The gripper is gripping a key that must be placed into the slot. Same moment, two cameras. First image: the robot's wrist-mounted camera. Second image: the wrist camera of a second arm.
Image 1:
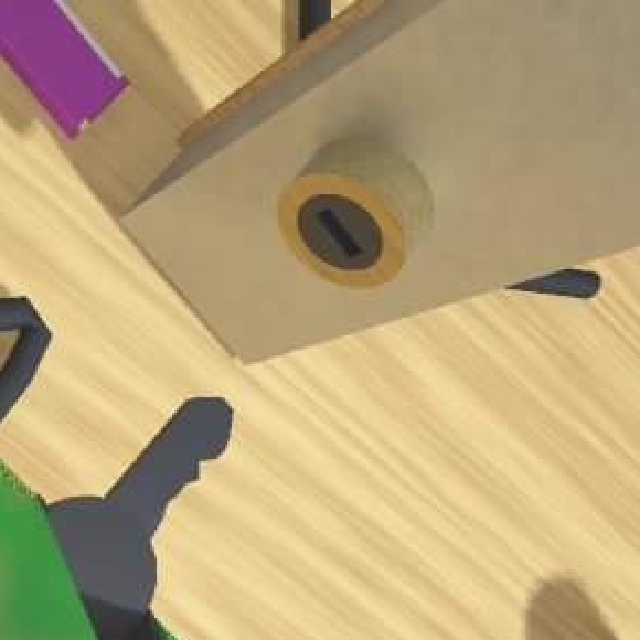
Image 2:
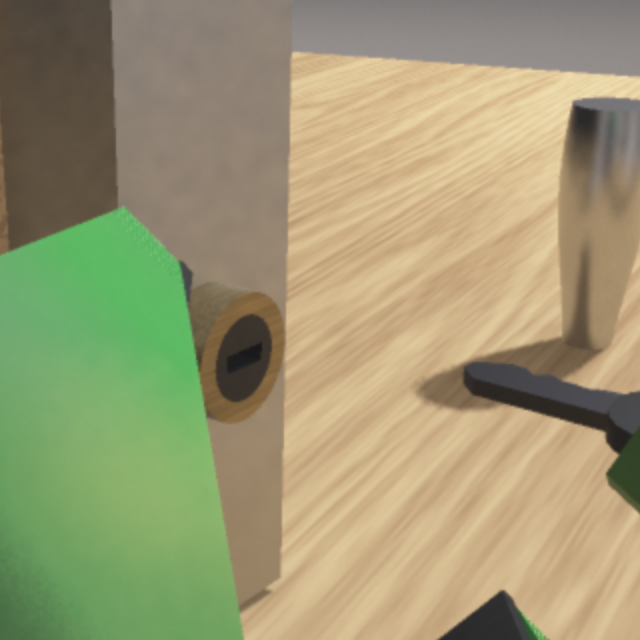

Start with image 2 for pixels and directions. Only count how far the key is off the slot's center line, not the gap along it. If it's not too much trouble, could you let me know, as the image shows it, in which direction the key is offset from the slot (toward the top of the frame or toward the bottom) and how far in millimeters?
Toward the top of the frame, 6.6 mm
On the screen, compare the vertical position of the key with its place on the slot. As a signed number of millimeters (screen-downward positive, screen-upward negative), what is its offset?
-6.6 mm
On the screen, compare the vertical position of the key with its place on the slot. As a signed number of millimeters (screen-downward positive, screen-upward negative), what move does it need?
+6.6 mm
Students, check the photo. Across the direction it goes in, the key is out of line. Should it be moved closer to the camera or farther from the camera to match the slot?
Farther
